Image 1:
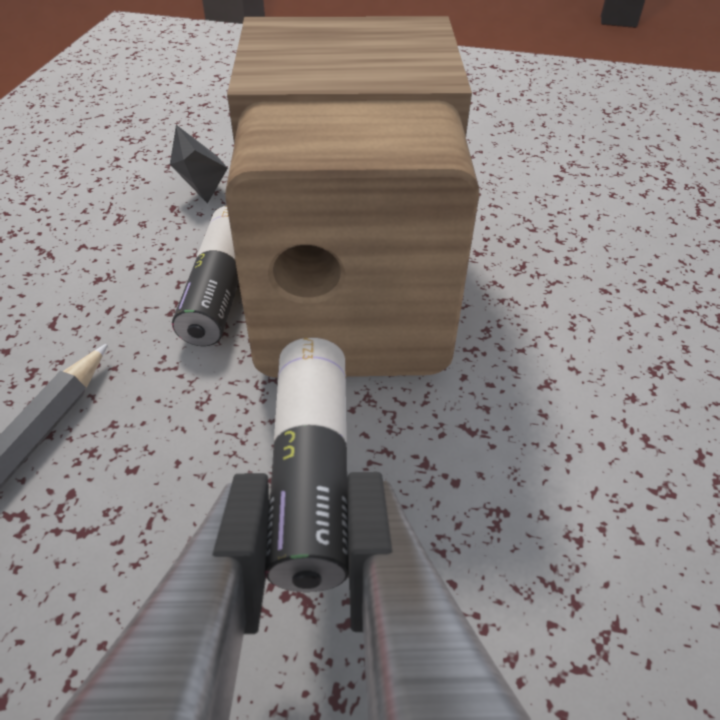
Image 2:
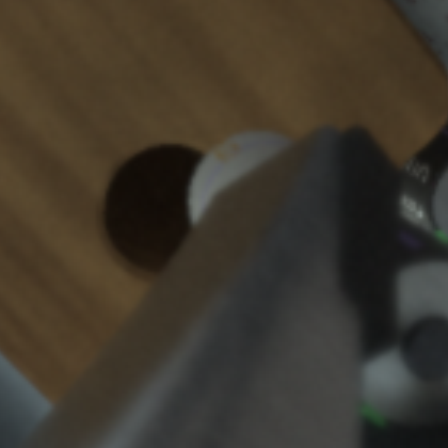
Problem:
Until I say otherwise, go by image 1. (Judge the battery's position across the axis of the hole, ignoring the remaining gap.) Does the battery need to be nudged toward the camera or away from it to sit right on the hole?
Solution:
Toward it

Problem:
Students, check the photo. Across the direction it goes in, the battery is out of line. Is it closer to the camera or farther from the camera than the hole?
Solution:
Farther

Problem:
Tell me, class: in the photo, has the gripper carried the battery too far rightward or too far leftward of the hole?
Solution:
It has carried it too far rightward.

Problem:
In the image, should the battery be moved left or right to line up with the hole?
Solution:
Left

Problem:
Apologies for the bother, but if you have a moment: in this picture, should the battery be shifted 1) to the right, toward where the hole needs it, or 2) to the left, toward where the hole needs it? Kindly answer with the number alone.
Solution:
2
